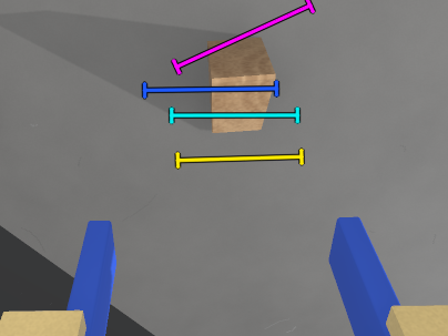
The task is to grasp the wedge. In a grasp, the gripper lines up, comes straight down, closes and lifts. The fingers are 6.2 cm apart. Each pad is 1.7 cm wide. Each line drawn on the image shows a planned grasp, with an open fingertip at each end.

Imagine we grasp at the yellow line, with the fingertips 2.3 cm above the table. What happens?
The fingers miss it, and close on air.
